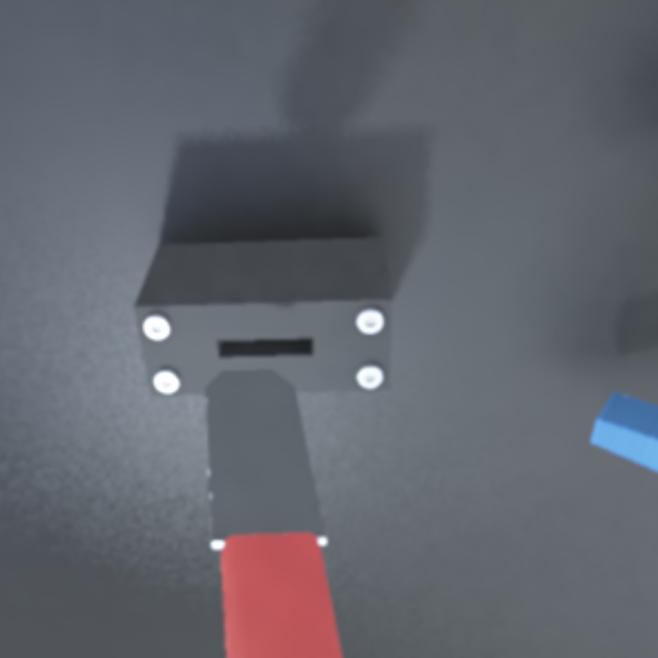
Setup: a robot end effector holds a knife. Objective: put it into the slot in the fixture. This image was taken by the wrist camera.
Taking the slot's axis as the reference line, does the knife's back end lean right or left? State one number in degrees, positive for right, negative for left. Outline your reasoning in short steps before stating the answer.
Tip at (247, 371)
50 mm back along its center line: (265, 509)
If it were straight, that would be at (227, 511)
The difference has a component of 37.4 px right
At about 5.05 px/mm, that's 37.4 / 5.05 = 7.4 mm
Its back end leans asin(7.4 / 50) = 9° that way, so its tip points left
Answer: +9

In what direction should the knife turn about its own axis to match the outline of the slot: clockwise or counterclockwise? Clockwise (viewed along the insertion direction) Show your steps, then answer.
Across its tip, its midline runs from (223, 371) to (272, 370)
Matched to the slot, that would run from (223, 373) to (272, 368)
So it's rolled about 7° clockwise
Answer: Counterclockwise

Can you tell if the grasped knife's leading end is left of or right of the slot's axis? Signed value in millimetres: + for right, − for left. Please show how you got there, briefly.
Tip at (247, 371), slot at (265, 348)
Gap along the axis ≈ 14.0 mm
Pushed straight in, it lands at (252, 341)
Its miss has a component of 13.9 px left
Scale that way ≈ 3.8 px/mm
Offset = 13.9 / 3.8 = 3.7 mm
Answer: -3.7

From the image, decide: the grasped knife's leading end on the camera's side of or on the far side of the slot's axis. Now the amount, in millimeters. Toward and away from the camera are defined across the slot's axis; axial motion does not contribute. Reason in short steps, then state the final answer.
Tip at (247, 371), slot at (265, 348)
Gap along the axis ≈ 14.0 mm
Pushed straight in, it lands at (252, 341)
Its miss has a component of 4.8 px towards the camera
Scale that way ≈ 3.22 px/mm
Offset = 4.8 / 3.22 = 1.5 mm
Answer: Camera's side, 1.5 mm
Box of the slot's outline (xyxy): [216, 338, 313, 357]
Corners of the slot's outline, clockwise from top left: (216, 340), (312, 338), (313, 355), (218, 357)
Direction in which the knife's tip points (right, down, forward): [-0.12, -0.59, 0.80]
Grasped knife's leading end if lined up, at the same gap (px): (261, 377)
